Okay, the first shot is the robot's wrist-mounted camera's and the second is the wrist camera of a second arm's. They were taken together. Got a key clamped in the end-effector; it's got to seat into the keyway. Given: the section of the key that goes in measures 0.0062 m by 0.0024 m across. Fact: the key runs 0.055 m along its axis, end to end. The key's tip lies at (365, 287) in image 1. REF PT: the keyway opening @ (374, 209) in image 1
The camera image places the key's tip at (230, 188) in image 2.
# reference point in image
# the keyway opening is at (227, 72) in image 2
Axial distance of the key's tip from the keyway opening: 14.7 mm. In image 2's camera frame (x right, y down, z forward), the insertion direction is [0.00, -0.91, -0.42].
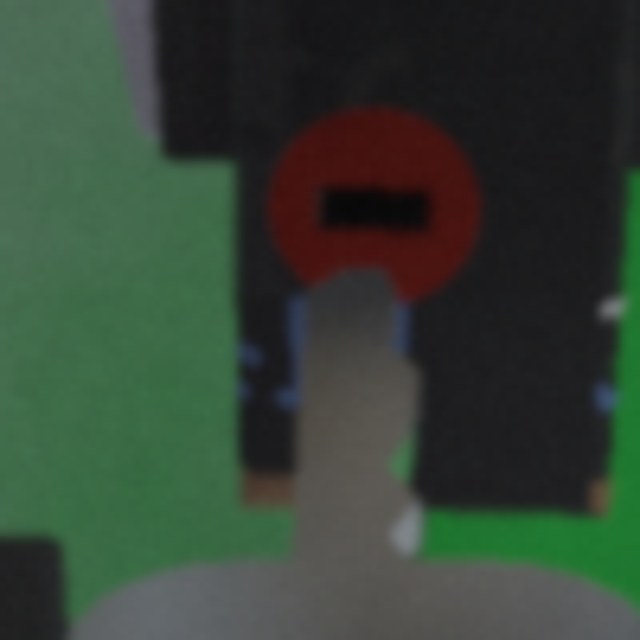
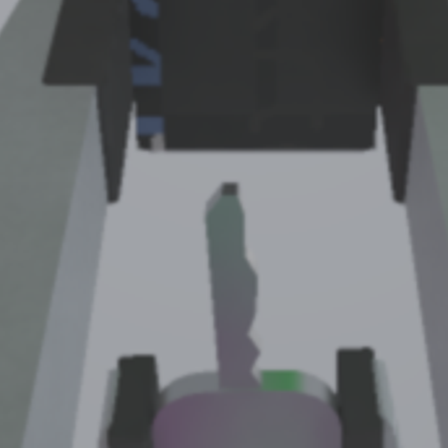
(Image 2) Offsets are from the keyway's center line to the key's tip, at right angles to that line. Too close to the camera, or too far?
Too close.
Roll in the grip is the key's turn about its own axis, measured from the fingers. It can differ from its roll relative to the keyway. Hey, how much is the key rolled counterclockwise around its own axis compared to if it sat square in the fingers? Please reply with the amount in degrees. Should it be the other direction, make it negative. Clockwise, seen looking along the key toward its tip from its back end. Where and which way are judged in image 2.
0
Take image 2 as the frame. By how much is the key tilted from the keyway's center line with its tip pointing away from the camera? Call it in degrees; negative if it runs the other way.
-1
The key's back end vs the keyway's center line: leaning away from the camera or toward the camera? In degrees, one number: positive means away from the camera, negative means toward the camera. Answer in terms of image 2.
1
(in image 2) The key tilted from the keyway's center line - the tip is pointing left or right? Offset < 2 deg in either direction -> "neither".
Left
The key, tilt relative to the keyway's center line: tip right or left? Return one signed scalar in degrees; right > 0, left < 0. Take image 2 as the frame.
-3
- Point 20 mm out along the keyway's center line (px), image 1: (356, 357)
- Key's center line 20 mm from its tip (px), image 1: (363, 471)
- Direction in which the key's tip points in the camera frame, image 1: [0.02, -0.56, 0.83]
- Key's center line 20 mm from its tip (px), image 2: (239, 318)
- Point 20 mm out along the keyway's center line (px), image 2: (229, 217)
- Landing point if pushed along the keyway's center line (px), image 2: (228, 79)
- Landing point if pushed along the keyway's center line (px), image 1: (377, 183)
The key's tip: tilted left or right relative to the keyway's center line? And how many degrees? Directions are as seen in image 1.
Left, 3 deg
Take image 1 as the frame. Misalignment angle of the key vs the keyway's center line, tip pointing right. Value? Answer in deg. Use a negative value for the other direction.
-3
